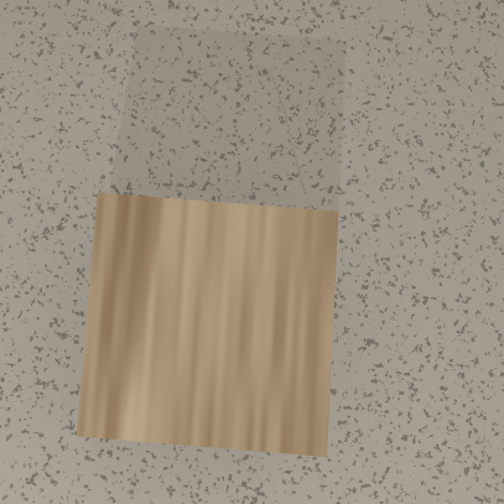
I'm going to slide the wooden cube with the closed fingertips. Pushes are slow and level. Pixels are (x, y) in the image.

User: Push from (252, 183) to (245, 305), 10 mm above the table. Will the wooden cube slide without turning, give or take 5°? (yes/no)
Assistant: no
